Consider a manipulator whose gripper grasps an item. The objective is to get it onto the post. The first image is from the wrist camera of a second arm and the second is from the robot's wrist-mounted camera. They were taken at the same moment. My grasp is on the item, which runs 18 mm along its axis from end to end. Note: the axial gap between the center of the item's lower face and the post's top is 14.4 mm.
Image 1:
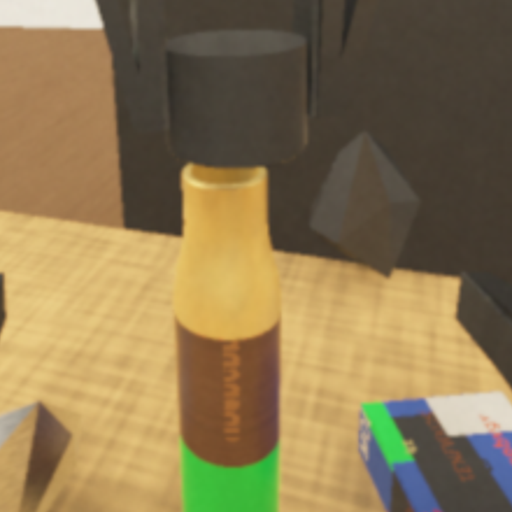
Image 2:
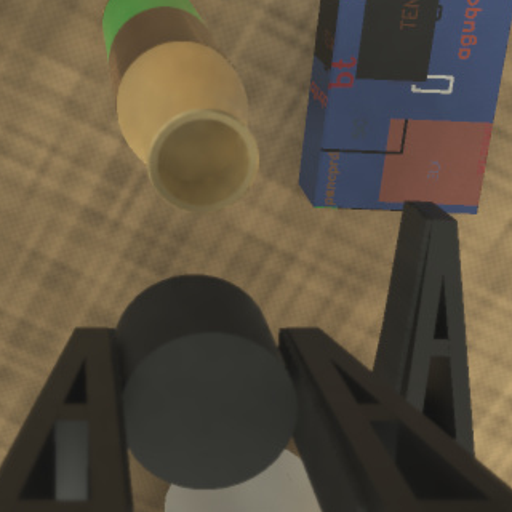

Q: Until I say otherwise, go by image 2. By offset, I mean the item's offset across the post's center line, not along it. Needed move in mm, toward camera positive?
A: 21.2 mm

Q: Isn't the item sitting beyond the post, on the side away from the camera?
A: Yes

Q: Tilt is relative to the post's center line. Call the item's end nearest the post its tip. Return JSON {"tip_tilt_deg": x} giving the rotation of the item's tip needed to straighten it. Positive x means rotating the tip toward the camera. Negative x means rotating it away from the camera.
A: {"tip_tilt_deg": 1.8}

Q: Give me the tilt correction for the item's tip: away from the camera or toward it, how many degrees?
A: Toward the camera, 1.8°
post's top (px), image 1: (224, 170)
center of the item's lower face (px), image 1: (235, 145)
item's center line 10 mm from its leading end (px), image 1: (234, 87)
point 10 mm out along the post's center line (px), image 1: (223, 125)
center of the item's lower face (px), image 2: (191, 345)
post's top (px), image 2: (203, 162)
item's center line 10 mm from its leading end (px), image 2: (200, 381)
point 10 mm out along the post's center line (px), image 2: (212, 186)
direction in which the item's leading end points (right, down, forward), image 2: [0.00, -0.26, 0.97]
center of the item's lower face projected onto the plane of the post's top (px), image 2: (180, 298)
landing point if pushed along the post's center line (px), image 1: (236, 222)

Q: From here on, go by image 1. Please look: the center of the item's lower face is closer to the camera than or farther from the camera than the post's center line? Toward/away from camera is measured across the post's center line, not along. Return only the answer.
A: closer

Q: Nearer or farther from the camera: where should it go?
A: farther
